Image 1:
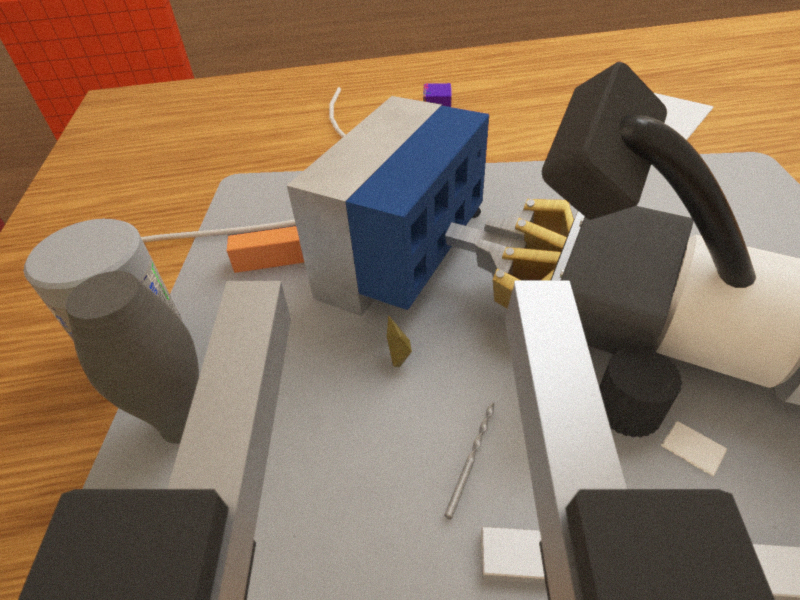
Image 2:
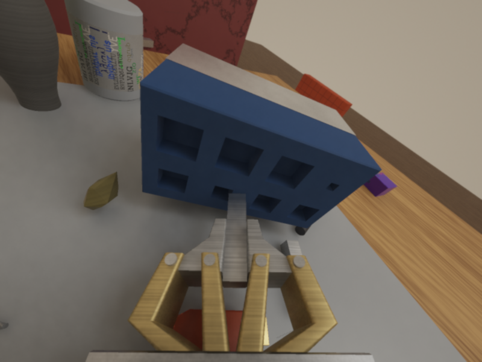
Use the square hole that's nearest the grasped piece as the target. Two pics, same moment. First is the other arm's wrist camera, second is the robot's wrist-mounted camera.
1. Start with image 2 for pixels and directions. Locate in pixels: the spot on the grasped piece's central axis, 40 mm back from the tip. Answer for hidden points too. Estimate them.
(235,267)
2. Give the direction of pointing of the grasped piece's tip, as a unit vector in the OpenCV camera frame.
[0.01, -0.72, 0.69]
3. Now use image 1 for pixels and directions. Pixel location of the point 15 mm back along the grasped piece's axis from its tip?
(472,239)
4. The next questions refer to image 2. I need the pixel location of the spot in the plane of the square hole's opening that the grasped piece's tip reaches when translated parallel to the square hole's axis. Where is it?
(237,197)
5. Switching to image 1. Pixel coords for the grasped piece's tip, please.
(449,233)
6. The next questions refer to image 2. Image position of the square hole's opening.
(221,193)
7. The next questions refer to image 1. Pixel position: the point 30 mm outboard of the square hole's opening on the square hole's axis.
(488,255)
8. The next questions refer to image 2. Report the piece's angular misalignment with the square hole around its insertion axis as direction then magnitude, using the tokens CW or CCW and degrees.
CCW 19
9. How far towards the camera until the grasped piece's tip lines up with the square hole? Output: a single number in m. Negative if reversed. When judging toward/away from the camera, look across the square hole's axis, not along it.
0.0026
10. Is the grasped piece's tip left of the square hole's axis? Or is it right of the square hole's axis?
Right
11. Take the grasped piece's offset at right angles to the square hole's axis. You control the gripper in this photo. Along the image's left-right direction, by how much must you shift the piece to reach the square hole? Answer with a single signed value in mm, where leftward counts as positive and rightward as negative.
+9.6 mm
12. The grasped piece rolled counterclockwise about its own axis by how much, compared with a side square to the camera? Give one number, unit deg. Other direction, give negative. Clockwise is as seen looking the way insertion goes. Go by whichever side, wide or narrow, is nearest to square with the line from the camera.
0
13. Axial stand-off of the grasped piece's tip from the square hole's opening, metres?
0.0010 m
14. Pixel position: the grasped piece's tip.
(237,198)
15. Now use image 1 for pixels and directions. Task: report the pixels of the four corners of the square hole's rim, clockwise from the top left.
(445,229), (444,244), (437,255), (437,240)
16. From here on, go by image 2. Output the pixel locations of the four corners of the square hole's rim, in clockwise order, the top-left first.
(215,185), (233,190), (227,201), (210,197)
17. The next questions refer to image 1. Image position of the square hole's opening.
(441,242)
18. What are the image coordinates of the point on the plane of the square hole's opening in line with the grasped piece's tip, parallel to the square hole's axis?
(447,233)
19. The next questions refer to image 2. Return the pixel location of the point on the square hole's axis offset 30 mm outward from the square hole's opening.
(216,240)
